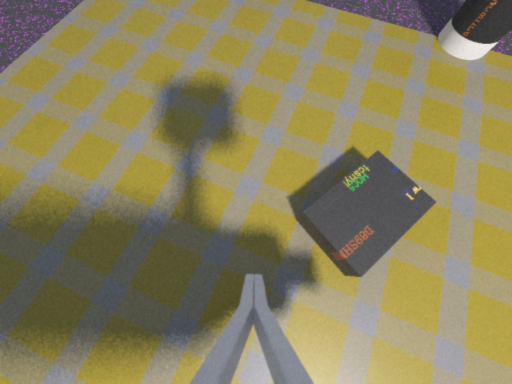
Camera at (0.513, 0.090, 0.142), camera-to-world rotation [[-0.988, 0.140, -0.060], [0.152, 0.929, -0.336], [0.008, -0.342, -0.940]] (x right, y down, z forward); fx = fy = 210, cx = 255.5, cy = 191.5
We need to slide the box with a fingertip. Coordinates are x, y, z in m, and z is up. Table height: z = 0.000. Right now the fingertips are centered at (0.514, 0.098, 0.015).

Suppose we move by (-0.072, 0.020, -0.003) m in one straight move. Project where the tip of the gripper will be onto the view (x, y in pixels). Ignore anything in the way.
(387, 301)

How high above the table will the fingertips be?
0.012 m

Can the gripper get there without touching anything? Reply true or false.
true
